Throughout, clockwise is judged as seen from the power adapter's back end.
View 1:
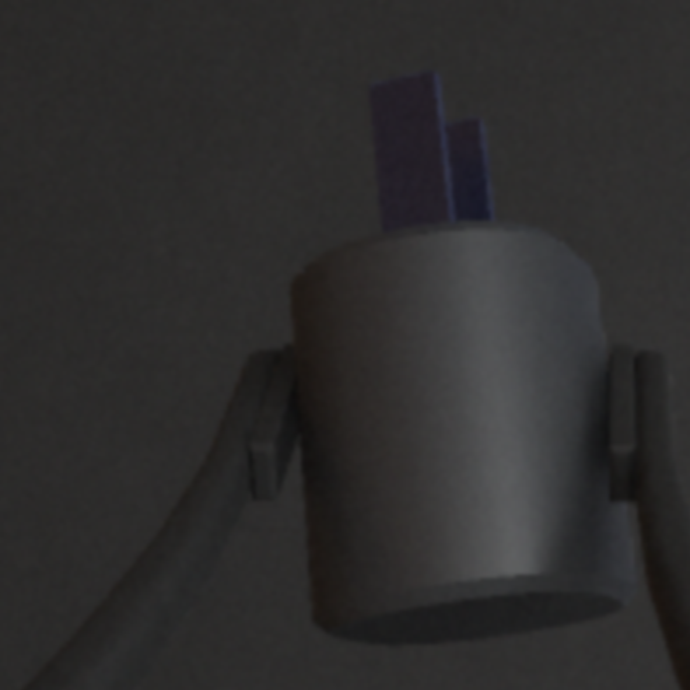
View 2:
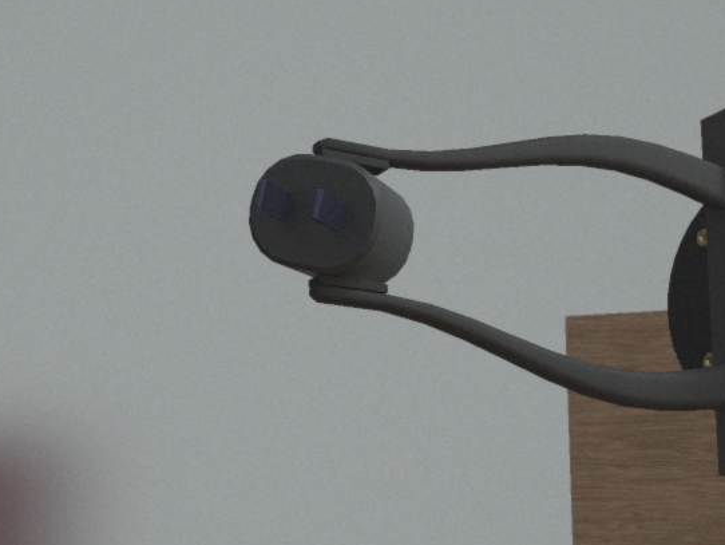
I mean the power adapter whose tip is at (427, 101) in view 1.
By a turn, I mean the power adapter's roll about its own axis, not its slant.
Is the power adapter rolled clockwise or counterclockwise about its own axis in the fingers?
counterclockwise
